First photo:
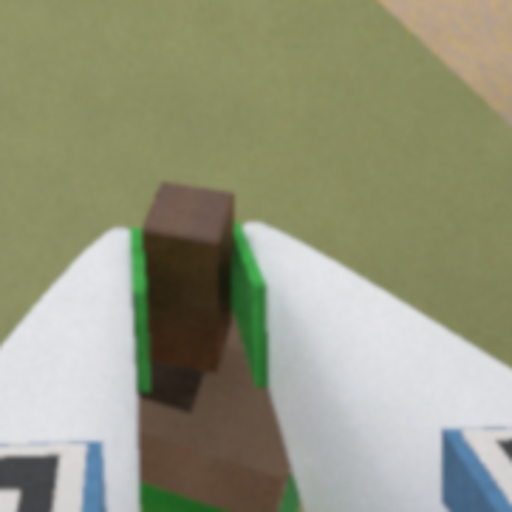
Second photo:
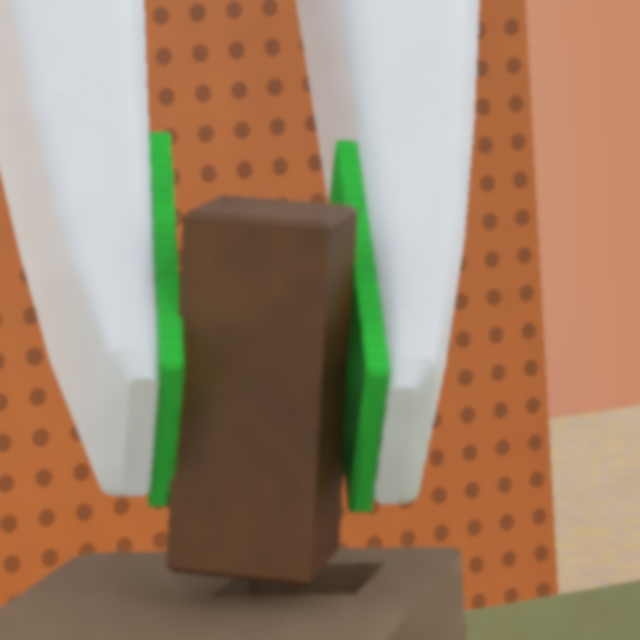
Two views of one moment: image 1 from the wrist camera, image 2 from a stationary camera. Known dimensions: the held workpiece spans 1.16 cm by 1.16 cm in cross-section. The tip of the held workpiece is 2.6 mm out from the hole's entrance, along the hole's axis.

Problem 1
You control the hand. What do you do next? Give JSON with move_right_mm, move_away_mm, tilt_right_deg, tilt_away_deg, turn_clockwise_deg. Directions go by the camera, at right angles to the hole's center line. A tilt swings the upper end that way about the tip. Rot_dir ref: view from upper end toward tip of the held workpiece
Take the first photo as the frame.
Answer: {"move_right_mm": -3.2, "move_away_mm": -5.4, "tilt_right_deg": 7, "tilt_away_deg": -2, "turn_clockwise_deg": 1}
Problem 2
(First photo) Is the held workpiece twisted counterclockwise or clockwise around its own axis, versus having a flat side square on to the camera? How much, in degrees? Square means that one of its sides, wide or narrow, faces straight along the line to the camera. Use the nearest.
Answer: clockwise, 14.2°
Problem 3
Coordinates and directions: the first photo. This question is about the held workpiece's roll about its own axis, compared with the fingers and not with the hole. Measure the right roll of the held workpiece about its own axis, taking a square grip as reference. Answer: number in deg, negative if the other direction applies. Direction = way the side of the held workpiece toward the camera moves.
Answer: -17.8
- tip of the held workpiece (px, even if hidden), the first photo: [190, 342]
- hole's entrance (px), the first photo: [165, 374]
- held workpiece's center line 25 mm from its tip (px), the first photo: [189, 228]
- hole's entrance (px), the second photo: [300, 578]
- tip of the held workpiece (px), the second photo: [253, 563]
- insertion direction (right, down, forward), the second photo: [0.06, 0.99, 0.12]
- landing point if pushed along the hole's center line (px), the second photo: [256, 595]
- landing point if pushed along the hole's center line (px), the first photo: [188, 352]
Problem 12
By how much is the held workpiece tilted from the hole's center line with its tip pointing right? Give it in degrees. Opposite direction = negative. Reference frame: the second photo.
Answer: -6.7
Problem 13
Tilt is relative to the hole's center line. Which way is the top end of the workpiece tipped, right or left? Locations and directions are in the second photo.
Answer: It's tipped right.
